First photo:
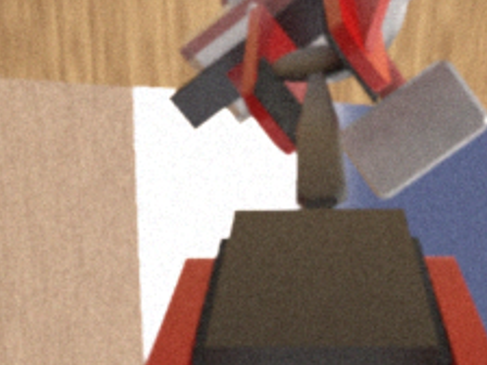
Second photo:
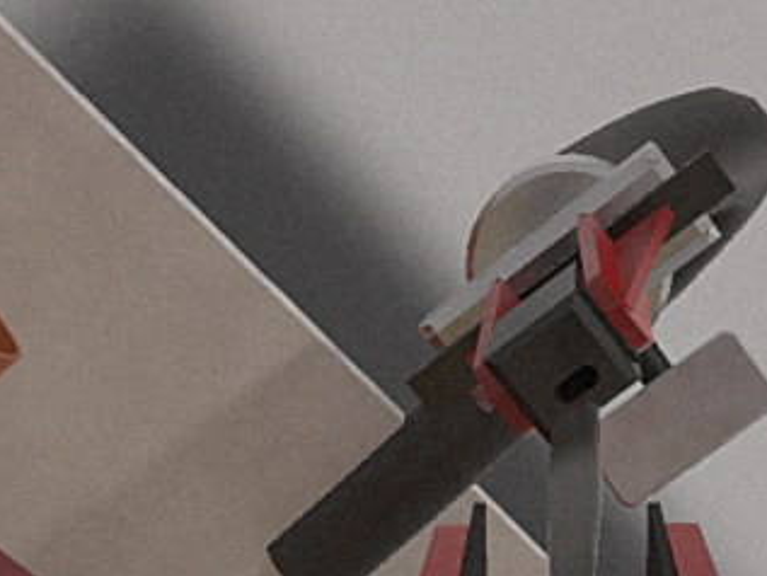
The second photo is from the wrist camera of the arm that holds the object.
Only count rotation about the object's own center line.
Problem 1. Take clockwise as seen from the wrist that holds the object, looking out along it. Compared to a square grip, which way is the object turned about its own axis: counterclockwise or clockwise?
counterclockwise
